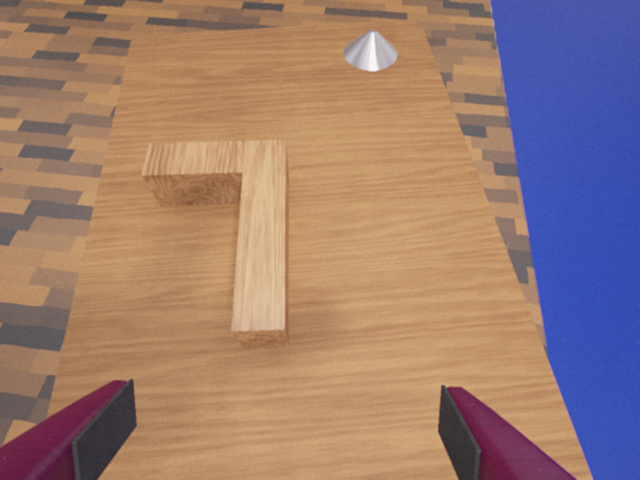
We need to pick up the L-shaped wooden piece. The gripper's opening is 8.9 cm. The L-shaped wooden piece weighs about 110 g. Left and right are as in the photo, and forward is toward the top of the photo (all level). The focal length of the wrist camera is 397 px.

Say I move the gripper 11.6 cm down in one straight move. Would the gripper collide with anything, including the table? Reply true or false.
true
